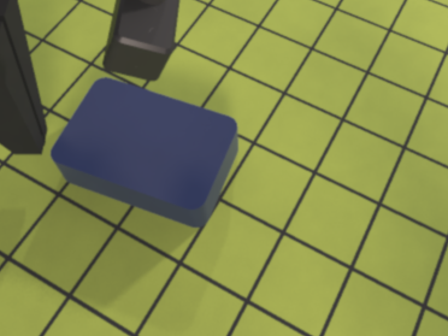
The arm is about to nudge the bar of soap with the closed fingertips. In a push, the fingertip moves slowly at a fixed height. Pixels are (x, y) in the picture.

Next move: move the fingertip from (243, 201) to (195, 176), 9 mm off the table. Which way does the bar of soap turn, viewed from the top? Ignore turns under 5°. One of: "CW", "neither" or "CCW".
neither

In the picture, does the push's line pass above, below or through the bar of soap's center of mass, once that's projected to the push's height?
Through it

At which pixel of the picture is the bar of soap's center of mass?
(149, 149)

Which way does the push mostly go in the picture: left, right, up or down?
left
